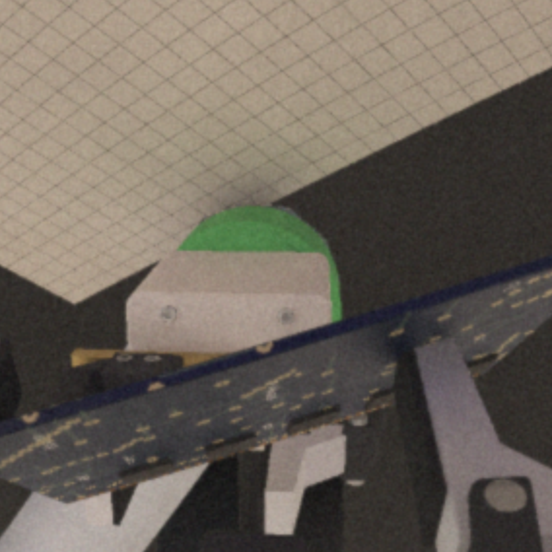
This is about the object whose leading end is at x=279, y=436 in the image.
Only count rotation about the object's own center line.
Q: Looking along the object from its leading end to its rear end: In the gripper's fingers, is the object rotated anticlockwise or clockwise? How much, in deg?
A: Clockwise, 17°

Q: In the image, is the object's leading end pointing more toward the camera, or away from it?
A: Away
